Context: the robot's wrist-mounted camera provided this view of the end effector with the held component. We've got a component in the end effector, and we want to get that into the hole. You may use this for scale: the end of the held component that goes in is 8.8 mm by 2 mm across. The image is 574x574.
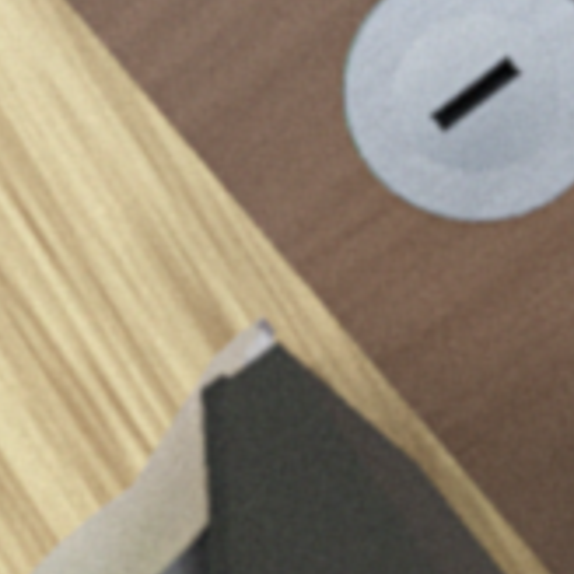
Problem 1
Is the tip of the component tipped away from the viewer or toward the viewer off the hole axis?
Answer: Toward
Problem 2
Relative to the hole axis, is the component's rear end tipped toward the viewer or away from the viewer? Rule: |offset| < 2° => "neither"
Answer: Away
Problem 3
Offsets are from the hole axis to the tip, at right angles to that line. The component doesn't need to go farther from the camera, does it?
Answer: No, it doesn't.
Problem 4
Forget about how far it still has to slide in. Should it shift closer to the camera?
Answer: Yes
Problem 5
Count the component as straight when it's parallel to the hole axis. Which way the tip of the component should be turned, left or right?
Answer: It should be turned to the left.
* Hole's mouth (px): (475, 94)
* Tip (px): (259, 331)
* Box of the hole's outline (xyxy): [428, 54, 523, 133]
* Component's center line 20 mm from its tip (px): (204, 425)
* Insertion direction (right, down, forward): [0.24, -0.24, 0.94]
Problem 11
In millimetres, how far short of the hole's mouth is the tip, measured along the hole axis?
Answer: Hard to tell when looking along the axis: about 0 to 11 mm. A side view would help.
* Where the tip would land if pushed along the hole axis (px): (270, 308)
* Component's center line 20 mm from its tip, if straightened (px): (218, 417)
